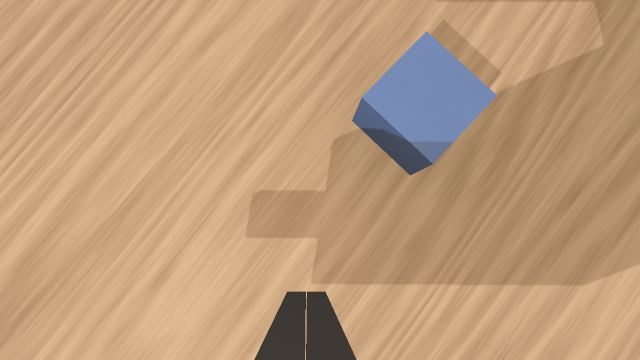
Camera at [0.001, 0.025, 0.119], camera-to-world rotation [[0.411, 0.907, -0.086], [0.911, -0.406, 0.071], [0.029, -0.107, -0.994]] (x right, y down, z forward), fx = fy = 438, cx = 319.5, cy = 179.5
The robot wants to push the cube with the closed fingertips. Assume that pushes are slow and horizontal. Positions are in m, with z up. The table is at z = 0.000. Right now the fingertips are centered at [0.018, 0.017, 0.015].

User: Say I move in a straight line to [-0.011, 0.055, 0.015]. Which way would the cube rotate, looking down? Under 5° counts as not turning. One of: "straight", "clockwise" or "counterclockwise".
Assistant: straight
